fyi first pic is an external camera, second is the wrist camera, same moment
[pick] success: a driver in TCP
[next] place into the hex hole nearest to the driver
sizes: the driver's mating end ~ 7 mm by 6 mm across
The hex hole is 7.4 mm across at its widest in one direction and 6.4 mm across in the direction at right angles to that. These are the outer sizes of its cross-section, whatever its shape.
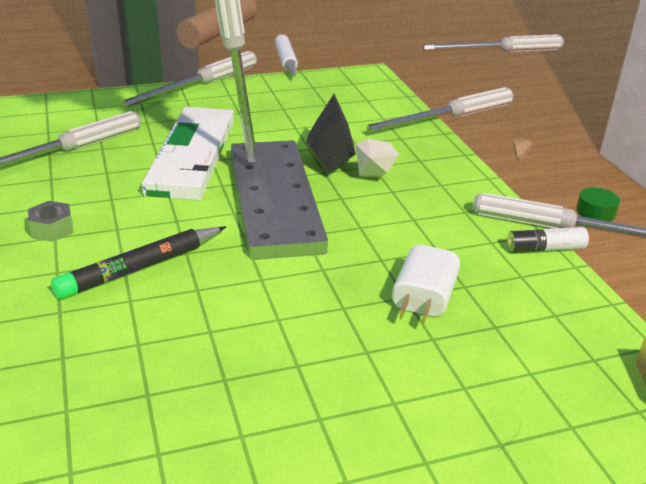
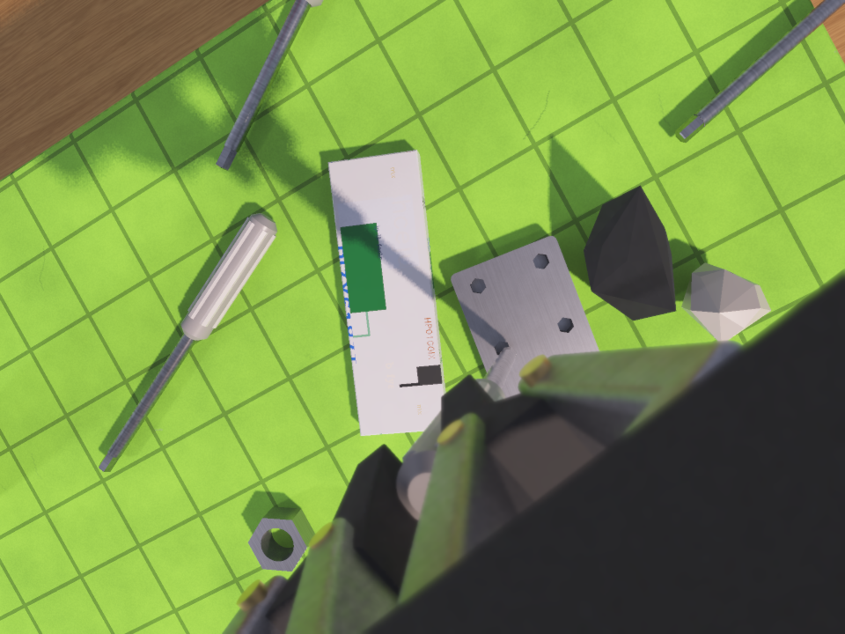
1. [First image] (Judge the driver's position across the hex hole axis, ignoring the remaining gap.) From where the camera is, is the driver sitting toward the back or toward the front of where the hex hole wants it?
front

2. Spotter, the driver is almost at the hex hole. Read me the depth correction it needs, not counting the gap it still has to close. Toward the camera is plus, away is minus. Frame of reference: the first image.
-2.0 mm

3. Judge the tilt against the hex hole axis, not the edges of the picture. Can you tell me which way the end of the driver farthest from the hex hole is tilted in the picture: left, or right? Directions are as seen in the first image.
Left

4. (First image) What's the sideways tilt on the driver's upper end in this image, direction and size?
Left, 7°

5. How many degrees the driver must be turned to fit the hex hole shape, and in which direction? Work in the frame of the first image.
19° clockwise

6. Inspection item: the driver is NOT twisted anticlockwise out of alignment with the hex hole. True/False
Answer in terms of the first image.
False

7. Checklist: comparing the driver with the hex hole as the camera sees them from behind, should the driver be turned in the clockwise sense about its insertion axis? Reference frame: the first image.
Yes

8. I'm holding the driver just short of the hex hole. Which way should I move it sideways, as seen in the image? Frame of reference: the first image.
Left.

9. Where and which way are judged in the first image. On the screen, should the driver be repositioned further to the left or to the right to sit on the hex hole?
It should be repositioned further to the left.

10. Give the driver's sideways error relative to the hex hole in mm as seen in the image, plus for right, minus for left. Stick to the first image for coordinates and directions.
+2.4 mm
